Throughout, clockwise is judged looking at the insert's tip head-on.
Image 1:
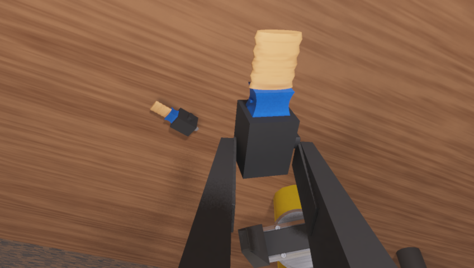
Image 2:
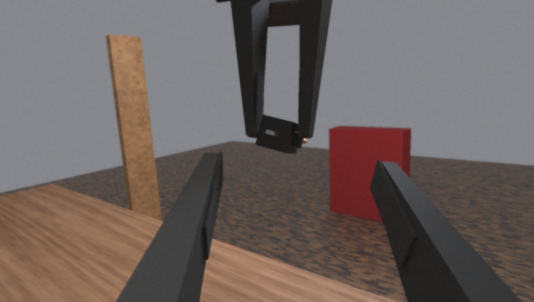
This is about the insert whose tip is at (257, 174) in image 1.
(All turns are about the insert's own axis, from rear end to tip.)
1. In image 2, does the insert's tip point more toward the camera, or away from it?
toward
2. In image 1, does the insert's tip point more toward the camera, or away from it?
away
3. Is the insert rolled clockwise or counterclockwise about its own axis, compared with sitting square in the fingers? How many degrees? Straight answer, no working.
14° clockwise
